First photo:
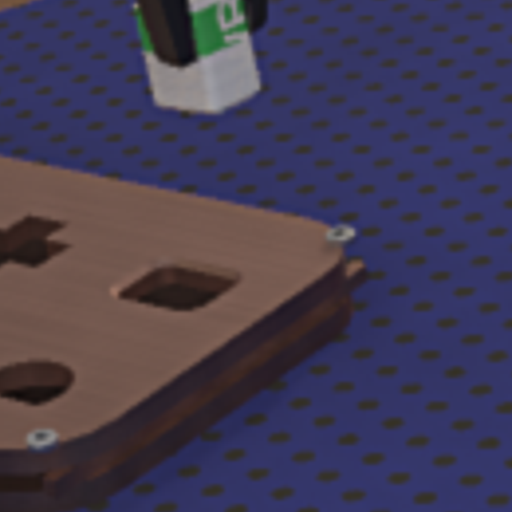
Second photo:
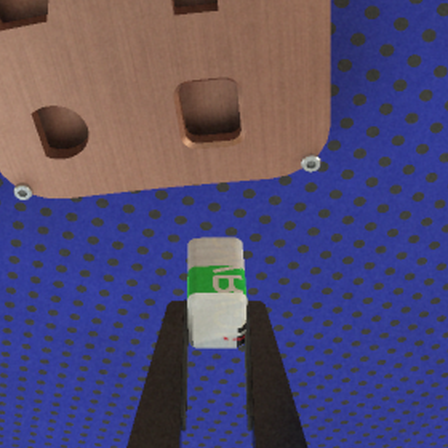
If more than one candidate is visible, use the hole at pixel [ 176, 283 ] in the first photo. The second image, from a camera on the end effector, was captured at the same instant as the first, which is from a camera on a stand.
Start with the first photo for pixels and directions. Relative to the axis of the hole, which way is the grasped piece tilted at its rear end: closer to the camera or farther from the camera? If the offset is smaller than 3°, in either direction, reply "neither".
farther
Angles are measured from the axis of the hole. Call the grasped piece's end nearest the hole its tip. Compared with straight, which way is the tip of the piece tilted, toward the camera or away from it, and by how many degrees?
Toward the camera, 5°
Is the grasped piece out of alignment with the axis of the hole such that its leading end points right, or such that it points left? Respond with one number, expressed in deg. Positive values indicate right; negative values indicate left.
3
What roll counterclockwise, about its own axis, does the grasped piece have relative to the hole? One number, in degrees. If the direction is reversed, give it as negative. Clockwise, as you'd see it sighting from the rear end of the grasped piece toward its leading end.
-6
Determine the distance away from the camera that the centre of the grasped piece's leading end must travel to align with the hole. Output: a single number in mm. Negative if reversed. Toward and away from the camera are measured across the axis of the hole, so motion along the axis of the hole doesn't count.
11.6
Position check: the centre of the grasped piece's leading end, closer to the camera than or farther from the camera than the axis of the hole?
closer
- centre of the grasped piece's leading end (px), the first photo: (209, 100)
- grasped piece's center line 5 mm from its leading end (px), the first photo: (203, 74)
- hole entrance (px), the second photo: (210, 114)
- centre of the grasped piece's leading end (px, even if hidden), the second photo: (215, 263)
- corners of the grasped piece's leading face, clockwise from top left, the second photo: (192, 238), (237, 238), (236, 286), (193, 286)
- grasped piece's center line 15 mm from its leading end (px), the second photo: (216, 307)
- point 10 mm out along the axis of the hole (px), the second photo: (210, 136)
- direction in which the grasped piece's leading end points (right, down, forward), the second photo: [-0.02, -0.74, 0.68]
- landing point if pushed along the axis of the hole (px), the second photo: (214, 162)
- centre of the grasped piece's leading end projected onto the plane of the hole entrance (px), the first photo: (241, 300)
